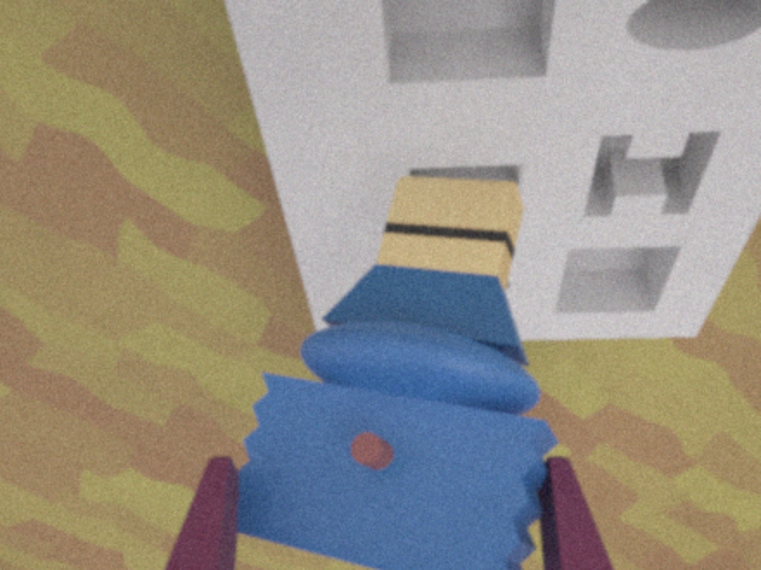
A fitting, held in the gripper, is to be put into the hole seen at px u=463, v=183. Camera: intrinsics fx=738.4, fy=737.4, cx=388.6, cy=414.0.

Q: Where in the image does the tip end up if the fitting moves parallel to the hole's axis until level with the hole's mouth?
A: (459, 122)
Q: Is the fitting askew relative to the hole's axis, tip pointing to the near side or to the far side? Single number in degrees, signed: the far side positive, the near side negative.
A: -17
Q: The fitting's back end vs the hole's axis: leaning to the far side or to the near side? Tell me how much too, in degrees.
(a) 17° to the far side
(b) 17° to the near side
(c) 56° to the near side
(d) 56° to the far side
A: a
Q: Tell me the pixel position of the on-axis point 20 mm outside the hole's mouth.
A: (466, 267)
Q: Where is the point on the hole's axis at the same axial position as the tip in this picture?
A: (465, 247)
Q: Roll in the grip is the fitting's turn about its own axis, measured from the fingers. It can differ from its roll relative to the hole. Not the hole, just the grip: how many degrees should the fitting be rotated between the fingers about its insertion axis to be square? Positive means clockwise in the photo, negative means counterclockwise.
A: 20°
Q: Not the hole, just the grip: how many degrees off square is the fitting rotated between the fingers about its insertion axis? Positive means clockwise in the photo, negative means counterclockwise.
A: -20°
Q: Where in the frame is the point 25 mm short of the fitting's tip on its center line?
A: (426, 333)
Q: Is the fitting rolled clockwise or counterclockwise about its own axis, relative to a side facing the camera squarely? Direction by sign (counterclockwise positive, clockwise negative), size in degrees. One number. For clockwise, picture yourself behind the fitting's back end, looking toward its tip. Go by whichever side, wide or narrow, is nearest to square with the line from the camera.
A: 20
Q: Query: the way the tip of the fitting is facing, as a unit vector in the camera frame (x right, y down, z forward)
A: [0.24, -0.96, 0.16]
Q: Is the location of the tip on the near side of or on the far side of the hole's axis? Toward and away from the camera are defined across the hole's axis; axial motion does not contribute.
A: near side
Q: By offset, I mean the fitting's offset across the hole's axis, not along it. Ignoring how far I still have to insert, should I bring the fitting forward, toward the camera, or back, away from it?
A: I should bring it back.
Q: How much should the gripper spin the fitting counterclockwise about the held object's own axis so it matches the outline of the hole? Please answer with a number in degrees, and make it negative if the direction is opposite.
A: -13
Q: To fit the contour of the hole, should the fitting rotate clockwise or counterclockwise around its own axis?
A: clockwise
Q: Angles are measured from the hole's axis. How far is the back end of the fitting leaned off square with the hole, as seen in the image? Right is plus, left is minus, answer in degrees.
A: -14°
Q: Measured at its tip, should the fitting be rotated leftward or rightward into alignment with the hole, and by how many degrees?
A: Leftward, 14°
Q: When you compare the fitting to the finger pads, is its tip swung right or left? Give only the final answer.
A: right
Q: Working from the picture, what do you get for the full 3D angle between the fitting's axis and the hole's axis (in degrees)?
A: 22
